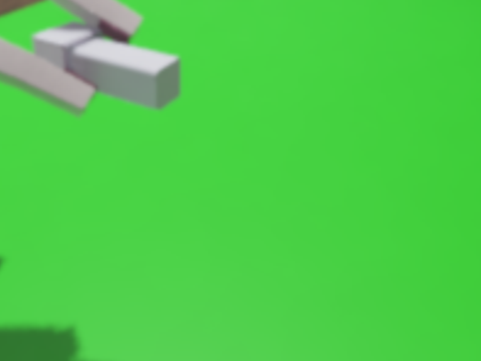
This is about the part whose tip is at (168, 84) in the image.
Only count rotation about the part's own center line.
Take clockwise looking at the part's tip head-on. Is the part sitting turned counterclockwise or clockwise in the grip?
Clockwise

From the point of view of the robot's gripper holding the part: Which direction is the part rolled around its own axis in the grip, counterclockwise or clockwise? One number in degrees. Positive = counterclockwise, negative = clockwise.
31

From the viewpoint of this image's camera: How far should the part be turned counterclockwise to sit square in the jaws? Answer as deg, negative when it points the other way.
31

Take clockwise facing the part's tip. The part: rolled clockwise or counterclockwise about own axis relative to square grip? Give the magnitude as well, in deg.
31° clockwise
